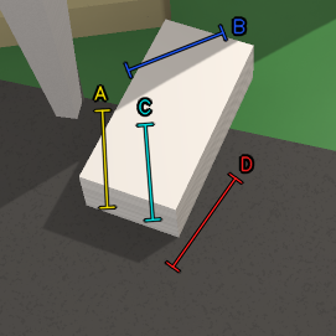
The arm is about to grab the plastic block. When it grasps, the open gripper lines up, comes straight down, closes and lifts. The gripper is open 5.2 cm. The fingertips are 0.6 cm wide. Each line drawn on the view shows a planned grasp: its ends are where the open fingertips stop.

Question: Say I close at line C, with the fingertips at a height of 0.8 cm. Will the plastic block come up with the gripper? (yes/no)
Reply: no
